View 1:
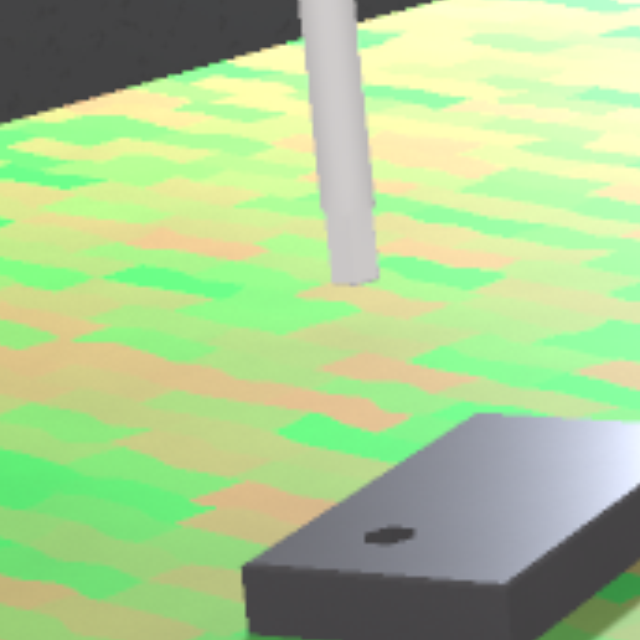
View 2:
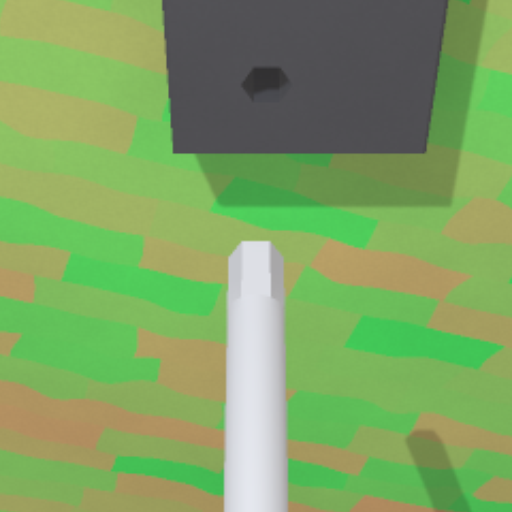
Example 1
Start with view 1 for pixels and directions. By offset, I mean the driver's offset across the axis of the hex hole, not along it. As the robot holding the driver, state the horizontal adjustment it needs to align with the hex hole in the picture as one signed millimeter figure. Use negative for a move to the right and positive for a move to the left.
-0.9 mm

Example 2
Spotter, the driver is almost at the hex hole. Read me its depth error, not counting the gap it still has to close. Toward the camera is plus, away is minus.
-1.7 mm
